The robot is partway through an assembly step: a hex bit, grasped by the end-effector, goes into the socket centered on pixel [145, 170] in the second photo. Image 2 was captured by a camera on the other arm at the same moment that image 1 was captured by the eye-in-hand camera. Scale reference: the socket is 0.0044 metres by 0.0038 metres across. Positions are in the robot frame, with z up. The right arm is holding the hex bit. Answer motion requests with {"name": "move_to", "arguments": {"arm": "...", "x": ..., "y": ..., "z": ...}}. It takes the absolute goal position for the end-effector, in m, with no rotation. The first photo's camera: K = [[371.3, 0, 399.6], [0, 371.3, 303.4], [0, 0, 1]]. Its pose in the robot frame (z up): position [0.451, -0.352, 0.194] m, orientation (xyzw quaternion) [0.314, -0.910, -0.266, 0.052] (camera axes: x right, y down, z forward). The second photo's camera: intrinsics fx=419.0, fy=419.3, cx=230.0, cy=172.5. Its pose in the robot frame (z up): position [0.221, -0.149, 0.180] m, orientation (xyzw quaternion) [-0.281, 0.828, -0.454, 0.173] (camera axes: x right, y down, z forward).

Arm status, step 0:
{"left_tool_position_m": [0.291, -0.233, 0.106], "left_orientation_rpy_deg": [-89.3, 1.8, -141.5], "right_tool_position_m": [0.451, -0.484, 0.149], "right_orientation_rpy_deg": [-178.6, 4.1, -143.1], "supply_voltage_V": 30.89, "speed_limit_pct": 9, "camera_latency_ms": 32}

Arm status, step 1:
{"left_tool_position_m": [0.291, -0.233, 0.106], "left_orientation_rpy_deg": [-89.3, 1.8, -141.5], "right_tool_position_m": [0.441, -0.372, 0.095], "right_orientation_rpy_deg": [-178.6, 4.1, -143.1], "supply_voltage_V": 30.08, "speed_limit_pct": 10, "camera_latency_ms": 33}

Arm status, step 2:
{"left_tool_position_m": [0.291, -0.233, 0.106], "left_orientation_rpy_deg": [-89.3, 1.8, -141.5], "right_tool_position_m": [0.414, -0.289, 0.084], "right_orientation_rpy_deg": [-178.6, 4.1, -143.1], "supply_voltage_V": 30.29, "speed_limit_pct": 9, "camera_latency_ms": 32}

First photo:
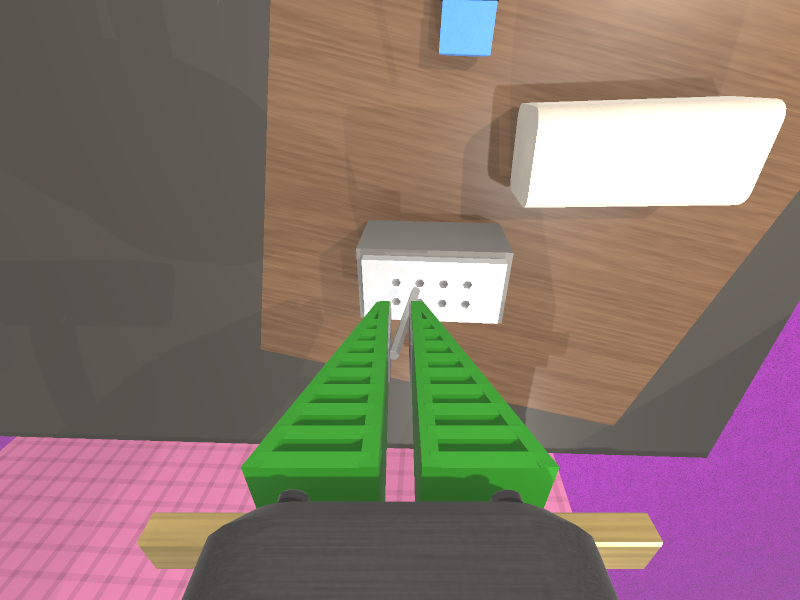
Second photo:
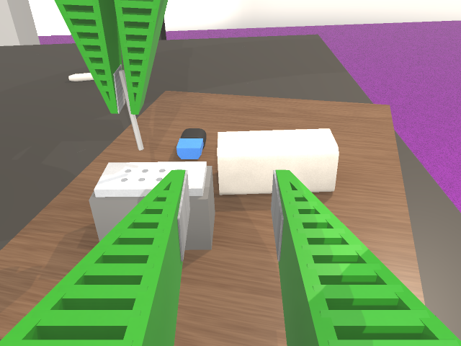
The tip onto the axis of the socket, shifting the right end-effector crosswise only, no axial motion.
{"name": "move_to", "arguments": {"arm": "right", "x": 0.411, "y": -0.287, "z": 0.084}}
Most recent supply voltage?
30.29 V
